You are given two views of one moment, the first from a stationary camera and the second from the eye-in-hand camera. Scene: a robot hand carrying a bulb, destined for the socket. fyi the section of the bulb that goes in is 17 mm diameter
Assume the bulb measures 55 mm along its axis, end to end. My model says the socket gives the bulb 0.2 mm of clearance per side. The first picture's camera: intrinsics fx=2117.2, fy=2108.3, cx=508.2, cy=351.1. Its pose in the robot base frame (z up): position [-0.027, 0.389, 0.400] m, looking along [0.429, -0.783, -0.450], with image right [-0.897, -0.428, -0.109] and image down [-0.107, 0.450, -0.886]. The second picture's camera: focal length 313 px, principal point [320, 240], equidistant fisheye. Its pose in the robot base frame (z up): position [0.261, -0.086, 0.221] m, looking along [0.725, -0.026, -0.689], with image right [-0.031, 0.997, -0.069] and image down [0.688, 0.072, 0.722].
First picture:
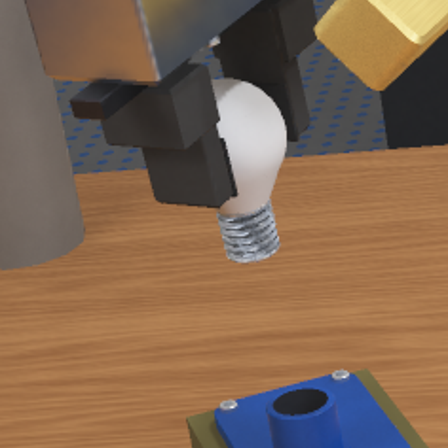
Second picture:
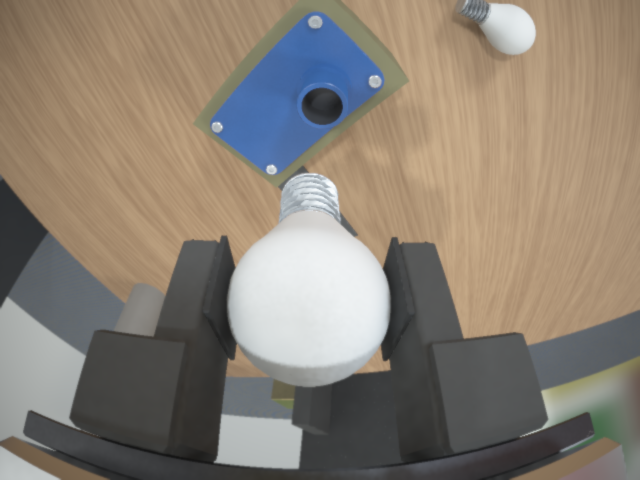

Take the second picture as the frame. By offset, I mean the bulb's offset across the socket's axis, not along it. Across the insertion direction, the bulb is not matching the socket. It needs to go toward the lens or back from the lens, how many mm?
Toward the lens, 7 mm.

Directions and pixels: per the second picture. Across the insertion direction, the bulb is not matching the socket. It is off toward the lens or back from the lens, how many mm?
Back from the lens, 7 mm.

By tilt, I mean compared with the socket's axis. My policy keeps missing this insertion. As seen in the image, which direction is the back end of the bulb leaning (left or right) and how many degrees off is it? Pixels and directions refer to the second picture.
Right, 5 degrees

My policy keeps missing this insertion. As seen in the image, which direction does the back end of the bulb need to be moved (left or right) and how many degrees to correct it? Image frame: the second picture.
Left, 5 degrees

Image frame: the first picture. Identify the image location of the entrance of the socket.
[300, 401]

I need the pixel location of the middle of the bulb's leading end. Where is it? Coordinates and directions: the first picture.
[253, 250]

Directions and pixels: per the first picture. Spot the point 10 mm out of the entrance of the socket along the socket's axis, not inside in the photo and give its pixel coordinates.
[295, 373]

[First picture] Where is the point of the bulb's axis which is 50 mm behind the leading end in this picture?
[217, 101]

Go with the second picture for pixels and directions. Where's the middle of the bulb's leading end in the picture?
[309, 194]

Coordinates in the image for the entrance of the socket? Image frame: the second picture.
[322, 106]

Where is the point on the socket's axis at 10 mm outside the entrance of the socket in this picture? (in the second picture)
[320, 116]

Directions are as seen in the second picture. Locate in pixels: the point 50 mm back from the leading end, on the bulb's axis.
[308, 357]

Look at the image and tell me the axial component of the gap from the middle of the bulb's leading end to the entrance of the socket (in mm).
51 mm

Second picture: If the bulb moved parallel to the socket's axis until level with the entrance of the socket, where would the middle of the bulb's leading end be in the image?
[321, 122]

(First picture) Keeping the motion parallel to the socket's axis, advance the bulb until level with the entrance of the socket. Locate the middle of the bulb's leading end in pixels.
[280, 398]

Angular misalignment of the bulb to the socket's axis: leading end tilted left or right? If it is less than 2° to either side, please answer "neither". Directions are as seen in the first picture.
right

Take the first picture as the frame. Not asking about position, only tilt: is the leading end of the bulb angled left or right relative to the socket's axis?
right
